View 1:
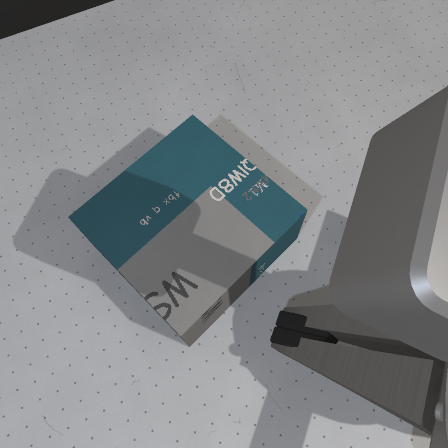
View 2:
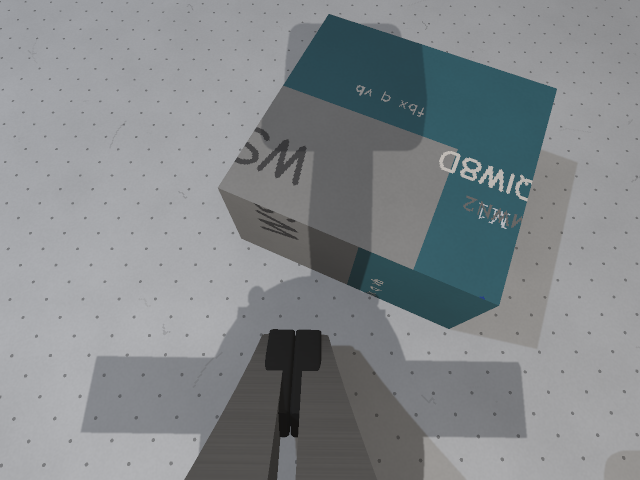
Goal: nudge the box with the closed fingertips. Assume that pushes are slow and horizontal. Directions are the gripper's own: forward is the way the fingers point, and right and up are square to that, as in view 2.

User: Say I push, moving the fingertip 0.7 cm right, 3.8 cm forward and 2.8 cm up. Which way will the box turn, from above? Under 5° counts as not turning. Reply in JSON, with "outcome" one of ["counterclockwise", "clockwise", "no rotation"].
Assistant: {"outcome": "clockwise"}
